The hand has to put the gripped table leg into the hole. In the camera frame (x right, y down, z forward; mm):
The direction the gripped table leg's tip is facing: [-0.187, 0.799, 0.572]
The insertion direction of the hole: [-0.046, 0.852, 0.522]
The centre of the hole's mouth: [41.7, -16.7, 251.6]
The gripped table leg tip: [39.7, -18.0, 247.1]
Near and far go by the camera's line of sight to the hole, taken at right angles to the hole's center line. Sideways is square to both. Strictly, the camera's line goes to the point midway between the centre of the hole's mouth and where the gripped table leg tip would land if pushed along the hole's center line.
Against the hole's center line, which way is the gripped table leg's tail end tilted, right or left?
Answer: Right
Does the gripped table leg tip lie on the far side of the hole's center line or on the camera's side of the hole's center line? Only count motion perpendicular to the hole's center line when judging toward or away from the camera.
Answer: Camera's side
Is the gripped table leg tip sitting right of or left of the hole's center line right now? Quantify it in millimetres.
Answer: 1.5 mm left
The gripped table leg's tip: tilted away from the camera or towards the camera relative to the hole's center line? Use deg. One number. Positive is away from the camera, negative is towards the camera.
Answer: 2
